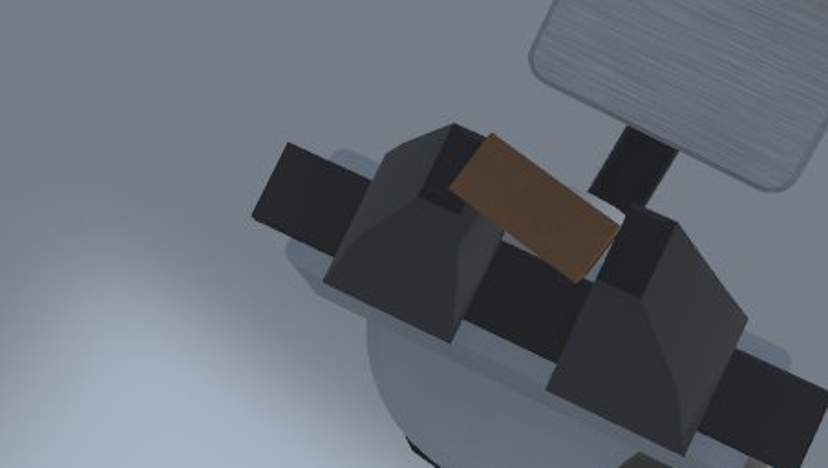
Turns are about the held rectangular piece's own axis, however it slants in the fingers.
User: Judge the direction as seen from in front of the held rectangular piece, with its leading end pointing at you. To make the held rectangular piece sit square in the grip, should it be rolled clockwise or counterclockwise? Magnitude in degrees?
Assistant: counterclockwise, 12 deg

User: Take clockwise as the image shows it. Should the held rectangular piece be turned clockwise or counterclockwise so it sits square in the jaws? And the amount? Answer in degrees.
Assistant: counterclockwise, 12 deg
